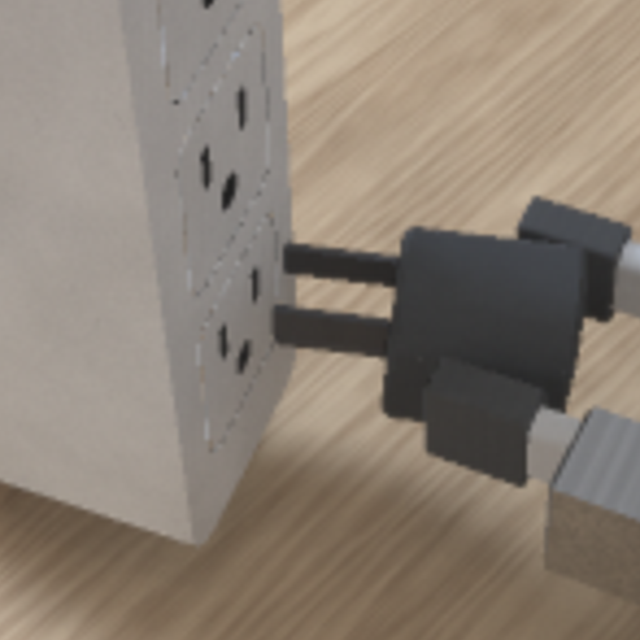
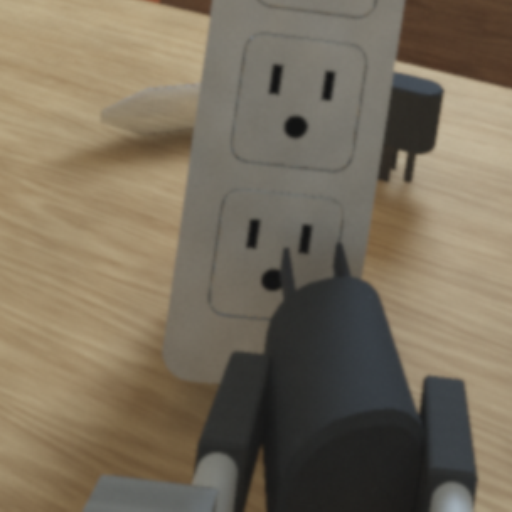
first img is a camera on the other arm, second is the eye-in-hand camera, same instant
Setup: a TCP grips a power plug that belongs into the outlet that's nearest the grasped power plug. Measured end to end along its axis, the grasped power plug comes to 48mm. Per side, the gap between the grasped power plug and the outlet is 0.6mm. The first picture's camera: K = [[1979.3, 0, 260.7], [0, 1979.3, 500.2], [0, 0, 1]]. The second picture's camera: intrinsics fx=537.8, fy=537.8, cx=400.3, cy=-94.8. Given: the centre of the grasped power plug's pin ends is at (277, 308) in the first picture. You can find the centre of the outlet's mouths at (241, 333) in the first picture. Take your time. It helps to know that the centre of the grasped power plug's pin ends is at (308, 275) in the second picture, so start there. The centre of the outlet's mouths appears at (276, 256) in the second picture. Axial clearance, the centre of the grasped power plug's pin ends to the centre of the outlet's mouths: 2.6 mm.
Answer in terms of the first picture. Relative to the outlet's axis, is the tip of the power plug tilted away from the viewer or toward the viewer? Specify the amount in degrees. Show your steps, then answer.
If it were straight, the power plug would be seen about 74° from end-on
It's seen about 86° from end-on
Its back end leans 86 - 74 = 12° away from the viewer, so its tip points toward the viewer
=> toward, 12 degrees
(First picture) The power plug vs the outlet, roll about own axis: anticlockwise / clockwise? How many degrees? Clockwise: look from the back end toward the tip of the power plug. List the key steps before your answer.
Across its tip, its midline runs from (271, 343) to (283, 274)
Matched to the outlet, that would run from (271, 342) to (283, 274)
So it's rolled about 1° anticlockwise
=> anticlockwise, 1 degree
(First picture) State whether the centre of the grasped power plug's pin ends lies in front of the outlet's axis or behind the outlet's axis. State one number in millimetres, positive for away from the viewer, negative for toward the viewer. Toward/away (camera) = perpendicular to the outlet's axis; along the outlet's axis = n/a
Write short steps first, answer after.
The first picture: tip at (277, 308), outlet at (241, 333)
The second picture: tip at (308, 275), outlet at (276, 256)
Let g be the gap along the axis, d the offset away from the first picture's camera, and s the offset downward in the first picture
s ≈ -5.6 mm
In the first picture it looks 4.4 mm out along the axis: 0.96 g + 0.29 d = 4.4
In the second picture it looks 8.5 mm across the axis (right is positive): 0.66 d - 0.75 s = 8.5
Solving: g = 2.6 mm, d = 6.5 mm
=> 6.5
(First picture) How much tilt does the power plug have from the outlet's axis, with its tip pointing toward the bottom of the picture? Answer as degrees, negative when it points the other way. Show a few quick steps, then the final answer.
Tip at (277, 308)
30 mm back along its center line: (462, 331)
If it were straight, that would be at (453, 359)
The difference has a component of 30.4 px toward the top of the picture
At about 6.32 px/mm, that's 30.4 / 6.32 = 4.8 mm
Its back end leans asin(4.8 / 30) = 9° that way, so its tip points toward the bottom of the picture
=> 9
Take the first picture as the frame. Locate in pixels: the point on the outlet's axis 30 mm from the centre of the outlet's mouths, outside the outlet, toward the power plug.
(419, 387)
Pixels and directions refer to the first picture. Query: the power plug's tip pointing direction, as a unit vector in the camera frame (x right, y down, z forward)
[-0.99, -0.13, 0.07]
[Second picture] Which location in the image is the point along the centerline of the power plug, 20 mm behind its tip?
(322, 351)
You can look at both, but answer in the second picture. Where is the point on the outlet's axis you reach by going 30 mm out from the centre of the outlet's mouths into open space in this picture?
(251, 366)
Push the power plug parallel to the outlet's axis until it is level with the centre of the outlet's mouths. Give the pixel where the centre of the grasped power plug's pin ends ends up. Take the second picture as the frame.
(309, 267)
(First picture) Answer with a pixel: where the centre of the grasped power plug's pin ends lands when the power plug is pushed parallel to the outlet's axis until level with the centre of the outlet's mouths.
(262, 303)
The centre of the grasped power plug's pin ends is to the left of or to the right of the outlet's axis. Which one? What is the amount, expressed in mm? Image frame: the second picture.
right, 8.4 mm
